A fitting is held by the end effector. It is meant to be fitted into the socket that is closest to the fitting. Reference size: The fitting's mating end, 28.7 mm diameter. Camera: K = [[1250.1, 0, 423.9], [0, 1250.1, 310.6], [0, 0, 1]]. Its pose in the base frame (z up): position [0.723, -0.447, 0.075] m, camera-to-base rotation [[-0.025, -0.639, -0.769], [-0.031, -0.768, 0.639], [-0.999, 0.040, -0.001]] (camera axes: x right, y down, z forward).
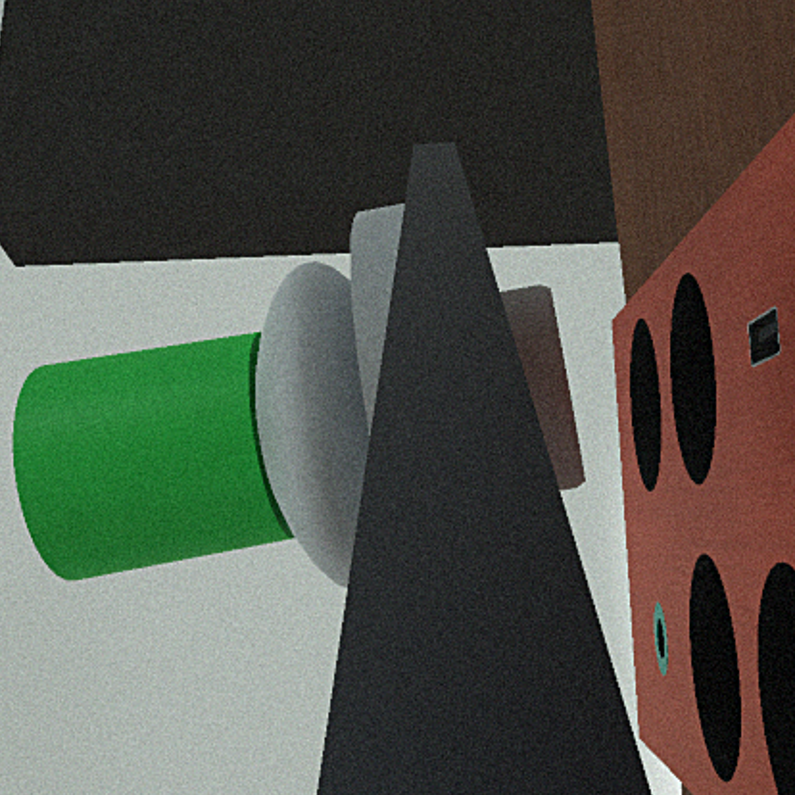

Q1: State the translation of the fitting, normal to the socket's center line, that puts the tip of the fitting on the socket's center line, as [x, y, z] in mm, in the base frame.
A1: [-9.8, 7.3, 0.0]
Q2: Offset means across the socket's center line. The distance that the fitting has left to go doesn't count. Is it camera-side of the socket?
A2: Yes.
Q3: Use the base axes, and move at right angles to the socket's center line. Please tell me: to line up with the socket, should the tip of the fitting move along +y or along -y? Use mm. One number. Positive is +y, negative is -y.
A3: +7
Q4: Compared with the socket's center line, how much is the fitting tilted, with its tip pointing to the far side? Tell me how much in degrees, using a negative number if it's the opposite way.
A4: -6
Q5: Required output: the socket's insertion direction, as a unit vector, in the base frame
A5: [0.00, 0.00, -1.00]
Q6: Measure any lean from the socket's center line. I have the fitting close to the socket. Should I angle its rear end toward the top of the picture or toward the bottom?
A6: Top
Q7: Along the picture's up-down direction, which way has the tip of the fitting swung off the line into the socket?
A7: Upward
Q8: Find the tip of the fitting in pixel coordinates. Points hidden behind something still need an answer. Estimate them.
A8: (568, 384)
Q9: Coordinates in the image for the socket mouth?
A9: (691, 378)
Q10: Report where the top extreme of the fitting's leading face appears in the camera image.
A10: (550, 288)
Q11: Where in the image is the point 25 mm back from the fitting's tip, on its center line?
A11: (392, 414)
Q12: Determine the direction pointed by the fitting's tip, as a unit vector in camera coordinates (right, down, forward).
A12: [0.98, -0.18, -0.10]
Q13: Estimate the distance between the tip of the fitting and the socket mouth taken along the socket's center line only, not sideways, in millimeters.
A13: 20
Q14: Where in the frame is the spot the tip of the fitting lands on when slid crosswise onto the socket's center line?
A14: (558, 383)
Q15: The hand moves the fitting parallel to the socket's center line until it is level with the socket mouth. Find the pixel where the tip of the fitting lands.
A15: (709, 378)
